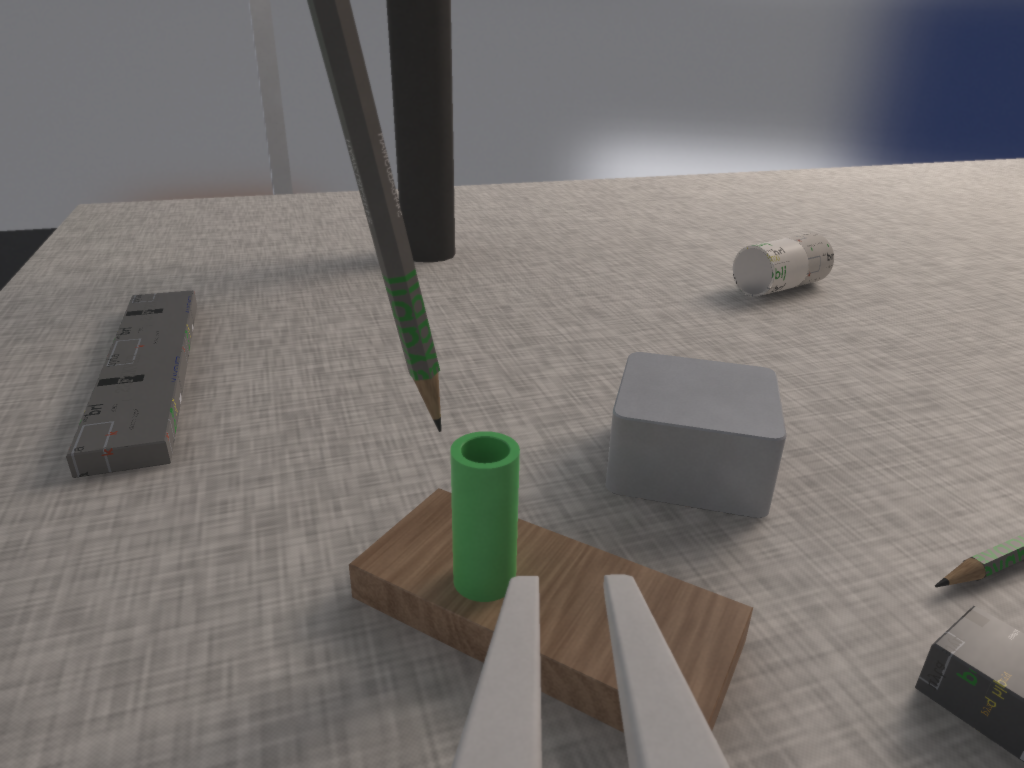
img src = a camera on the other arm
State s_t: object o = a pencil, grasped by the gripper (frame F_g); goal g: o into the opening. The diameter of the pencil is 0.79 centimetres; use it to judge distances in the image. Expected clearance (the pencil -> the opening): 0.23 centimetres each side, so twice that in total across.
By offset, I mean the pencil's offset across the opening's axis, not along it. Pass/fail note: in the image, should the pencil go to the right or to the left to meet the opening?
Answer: To the right
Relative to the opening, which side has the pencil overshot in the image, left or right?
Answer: Left
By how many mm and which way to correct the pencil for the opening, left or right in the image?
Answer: 11.6 mm right
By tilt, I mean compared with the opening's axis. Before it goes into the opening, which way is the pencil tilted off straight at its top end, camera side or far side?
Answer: Camera side
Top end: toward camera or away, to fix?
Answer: away
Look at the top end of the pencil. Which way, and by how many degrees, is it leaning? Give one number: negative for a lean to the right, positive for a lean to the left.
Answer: +10°
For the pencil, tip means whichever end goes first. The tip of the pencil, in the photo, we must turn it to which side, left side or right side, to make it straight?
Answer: left
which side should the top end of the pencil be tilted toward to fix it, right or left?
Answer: right
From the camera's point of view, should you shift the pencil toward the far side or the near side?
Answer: The near side
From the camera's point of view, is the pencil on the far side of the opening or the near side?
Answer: The far side
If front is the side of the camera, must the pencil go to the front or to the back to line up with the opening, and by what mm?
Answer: To the front, 6.7 mm.
